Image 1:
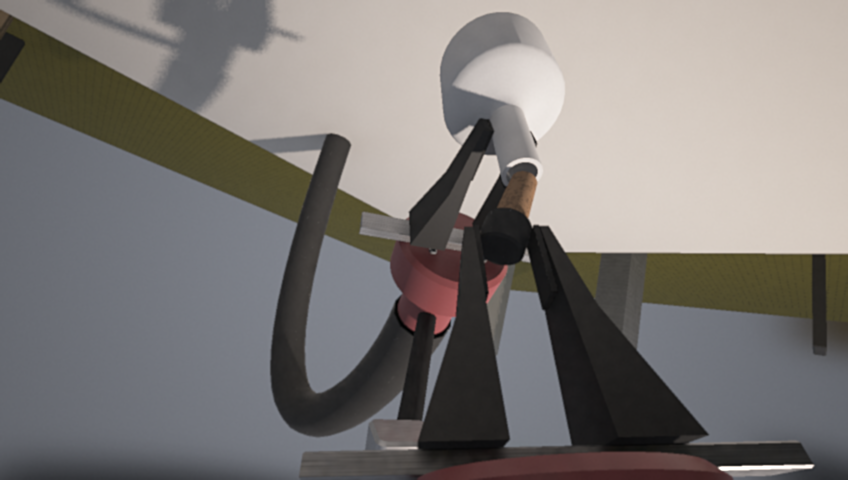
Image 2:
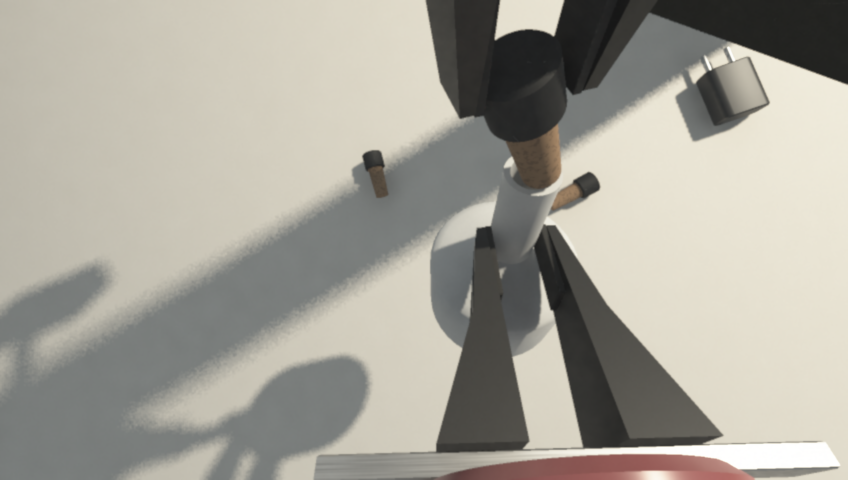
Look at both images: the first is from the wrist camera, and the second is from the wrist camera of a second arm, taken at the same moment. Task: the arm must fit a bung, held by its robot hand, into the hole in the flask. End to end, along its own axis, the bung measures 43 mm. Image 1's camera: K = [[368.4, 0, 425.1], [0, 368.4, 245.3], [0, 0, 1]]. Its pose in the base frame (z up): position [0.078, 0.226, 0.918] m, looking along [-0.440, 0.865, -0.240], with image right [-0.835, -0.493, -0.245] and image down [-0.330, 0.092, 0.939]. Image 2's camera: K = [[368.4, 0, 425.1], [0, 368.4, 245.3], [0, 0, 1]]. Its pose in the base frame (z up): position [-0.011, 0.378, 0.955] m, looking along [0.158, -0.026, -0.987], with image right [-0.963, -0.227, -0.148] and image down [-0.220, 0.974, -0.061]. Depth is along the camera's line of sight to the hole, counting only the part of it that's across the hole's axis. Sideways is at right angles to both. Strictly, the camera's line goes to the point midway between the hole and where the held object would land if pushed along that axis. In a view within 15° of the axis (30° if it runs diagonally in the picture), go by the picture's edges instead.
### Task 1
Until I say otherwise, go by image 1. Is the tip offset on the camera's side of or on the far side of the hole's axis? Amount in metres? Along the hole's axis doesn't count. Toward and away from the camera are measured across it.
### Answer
0.002 m to the far side
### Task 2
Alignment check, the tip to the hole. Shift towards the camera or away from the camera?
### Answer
Towards
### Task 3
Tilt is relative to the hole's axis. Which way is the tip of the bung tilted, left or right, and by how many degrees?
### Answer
Right, 22 degrees
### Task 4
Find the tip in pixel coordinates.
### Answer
[523, 181]
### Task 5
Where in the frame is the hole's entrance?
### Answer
[522, 174]
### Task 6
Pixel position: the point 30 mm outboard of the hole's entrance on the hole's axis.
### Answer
[535, 224]
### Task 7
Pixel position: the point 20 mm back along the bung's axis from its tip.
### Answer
[513, 211]
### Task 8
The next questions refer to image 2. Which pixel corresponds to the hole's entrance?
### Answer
[533, 172]
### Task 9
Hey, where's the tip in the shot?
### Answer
[540, 171]
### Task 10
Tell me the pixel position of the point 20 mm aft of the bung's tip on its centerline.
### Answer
[530, 130]
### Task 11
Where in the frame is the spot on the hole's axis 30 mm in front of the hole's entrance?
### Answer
[561, 87]
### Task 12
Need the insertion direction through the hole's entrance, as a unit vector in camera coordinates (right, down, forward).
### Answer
[0.02, 0.52, 0.85]
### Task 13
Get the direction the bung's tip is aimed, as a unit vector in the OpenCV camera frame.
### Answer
[0.40, 0.37, 0.84]
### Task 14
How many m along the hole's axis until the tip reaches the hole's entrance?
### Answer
0.003 m
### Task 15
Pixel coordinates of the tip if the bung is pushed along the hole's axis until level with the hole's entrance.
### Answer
[538, 177]
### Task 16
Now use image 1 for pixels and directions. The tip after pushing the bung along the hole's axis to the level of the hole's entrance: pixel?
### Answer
[522, 178]
